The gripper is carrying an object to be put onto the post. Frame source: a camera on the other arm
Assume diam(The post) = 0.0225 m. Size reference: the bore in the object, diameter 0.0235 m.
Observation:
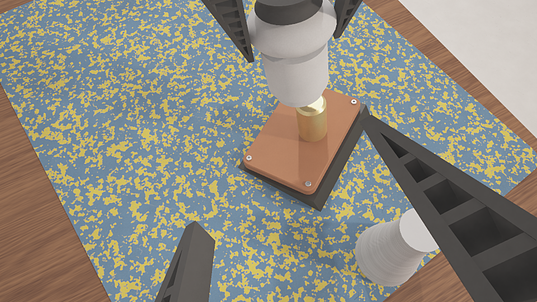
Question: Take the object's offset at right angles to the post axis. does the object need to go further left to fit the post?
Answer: no

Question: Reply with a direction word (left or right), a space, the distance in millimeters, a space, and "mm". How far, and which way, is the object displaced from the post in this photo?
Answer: left 7.0 mm

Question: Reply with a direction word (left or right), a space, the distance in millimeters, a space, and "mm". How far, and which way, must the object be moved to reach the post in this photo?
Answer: right 7.0 mm

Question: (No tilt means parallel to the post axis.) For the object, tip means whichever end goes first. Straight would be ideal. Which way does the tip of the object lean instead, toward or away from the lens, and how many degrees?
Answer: Toward the lens, 2°

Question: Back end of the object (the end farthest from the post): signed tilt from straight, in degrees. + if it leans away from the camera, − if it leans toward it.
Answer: 2°

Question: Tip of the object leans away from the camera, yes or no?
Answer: No
